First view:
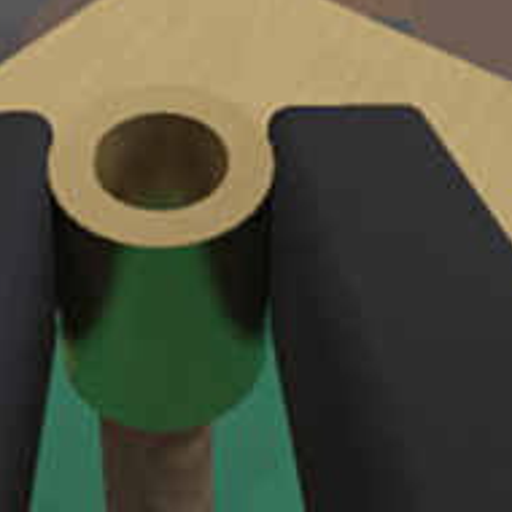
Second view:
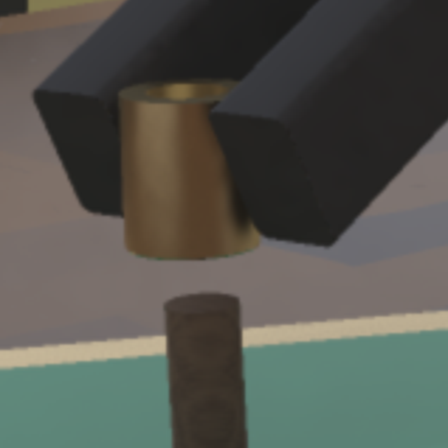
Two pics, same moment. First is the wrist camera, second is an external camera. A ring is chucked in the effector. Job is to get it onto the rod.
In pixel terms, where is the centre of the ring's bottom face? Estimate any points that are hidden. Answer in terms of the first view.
(163, 341)
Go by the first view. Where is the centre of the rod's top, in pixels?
(155, 405)
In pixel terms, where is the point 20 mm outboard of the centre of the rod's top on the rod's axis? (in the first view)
(147, 218)
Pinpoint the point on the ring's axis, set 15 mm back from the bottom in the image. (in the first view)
(161, 203)
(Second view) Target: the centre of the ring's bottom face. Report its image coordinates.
(193, 246)
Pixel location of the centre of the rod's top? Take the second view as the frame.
(201, 303)
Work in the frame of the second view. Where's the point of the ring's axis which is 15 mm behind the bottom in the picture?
(188, 126)
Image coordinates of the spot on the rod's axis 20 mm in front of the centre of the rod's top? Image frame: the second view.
(192, 145)
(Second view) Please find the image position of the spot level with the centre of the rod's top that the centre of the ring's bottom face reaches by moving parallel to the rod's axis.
(196, 302)
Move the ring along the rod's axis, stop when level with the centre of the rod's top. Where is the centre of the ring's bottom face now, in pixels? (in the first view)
(166, 404)
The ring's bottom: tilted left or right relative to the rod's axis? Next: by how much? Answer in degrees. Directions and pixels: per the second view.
left, 1 deg
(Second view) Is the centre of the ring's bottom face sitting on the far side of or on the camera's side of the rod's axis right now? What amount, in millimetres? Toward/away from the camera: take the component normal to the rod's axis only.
far side, 0.6 mm
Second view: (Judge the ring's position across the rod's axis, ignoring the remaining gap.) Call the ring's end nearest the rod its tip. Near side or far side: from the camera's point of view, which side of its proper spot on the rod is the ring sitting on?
Far side
